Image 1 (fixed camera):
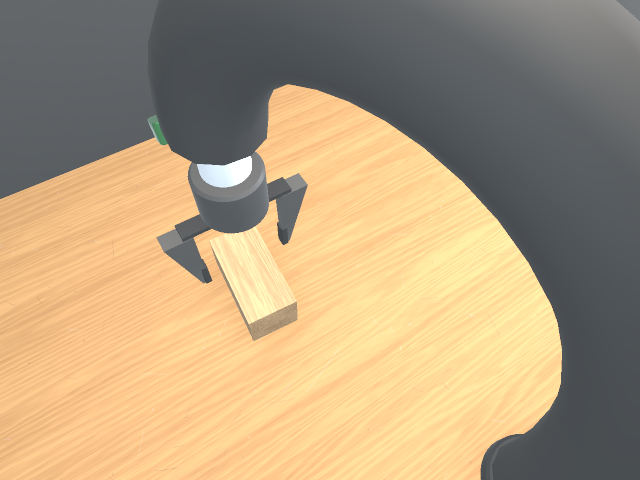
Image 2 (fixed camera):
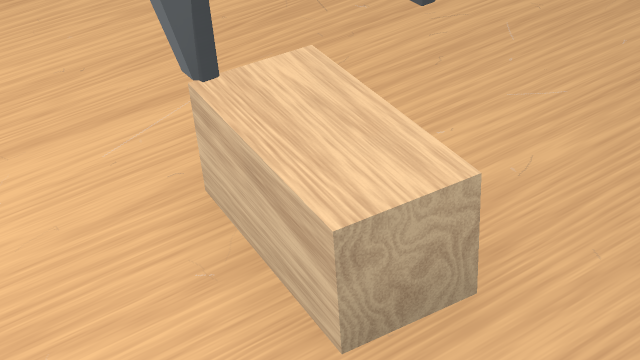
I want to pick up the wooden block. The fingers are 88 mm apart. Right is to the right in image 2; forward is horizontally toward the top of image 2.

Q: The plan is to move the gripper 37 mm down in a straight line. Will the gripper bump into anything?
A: No.
